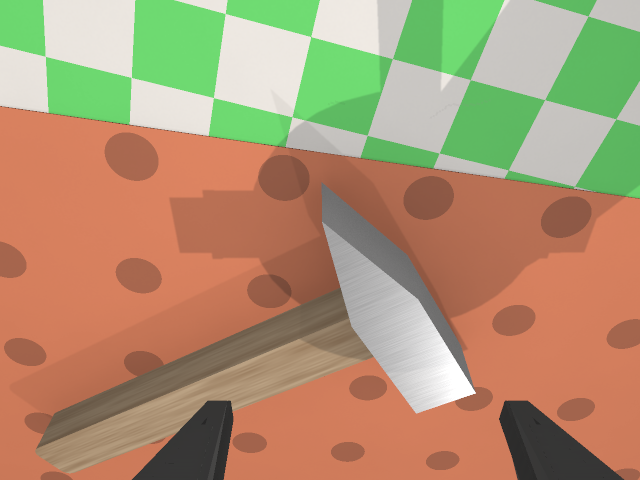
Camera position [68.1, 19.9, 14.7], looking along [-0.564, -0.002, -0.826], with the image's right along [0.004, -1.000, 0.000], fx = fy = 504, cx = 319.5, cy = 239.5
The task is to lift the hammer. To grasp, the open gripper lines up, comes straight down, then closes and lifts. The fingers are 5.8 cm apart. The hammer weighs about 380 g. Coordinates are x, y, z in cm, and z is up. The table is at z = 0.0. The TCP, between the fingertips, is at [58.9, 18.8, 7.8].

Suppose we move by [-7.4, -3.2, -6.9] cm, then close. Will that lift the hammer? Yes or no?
No

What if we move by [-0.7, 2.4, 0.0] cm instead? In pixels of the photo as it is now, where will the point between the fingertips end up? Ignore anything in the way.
[257, 429]

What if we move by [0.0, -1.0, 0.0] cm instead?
[411, 409]

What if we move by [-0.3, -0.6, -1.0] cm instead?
[387, 381]

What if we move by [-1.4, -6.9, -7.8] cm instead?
[539, 250]
